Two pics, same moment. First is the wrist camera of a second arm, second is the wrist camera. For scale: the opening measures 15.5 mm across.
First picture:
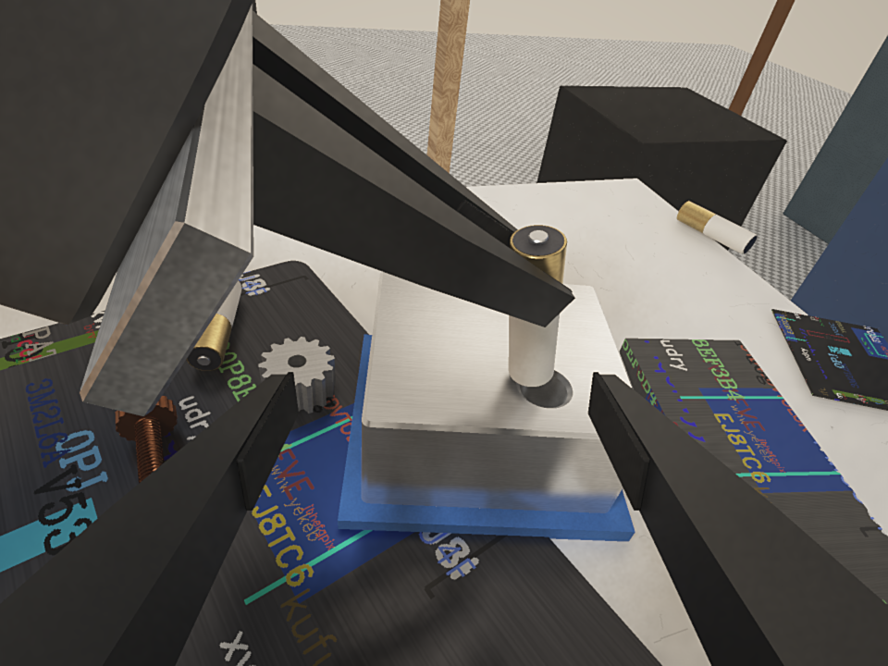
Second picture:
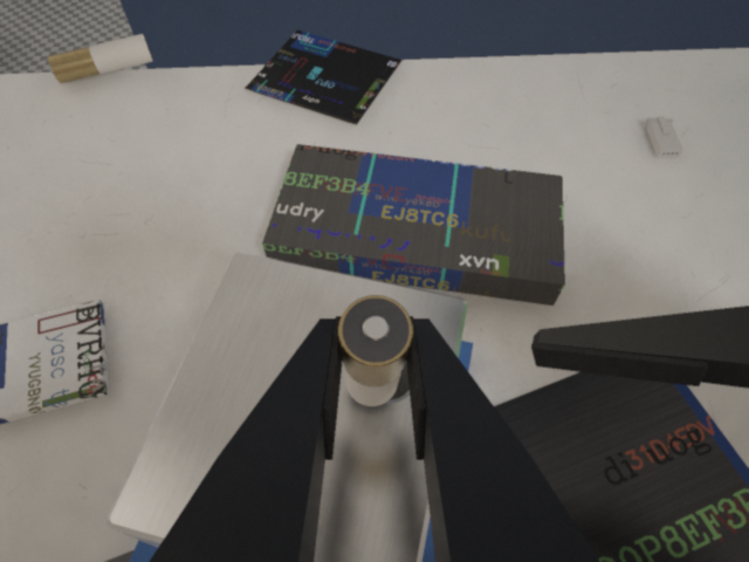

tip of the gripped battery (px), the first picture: (530, 370)
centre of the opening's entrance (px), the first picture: (544, 386)
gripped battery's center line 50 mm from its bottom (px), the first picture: (538, 239)
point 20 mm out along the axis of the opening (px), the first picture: (560, 340)
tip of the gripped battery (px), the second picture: (371, 380)
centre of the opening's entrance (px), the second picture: (387, 372)
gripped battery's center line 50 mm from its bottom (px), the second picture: (375, 329)
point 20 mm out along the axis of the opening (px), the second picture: (388, 341)
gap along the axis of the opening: 3.7 mm
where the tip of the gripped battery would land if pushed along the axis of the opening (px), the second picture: (371, 385)
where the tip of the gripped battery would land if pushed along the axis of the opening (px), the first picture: (528, 378)

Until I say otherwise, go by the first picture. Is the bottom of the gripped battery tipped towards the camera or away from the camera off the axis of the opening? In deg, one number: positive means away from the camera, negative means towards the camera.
8

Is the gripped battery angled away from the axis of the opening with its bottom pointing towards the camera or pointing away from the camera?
away

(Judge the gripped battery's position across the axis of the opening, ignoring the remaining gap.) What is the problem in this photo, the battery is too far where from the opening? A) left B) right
A

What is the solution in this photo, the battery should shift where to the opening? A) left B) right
B

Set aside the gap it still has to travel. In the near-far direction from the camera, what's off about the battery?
It's too far from the camera.

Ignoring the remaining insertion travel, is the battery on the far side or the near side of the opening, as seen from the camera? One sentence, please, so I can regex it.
It is on the far side.
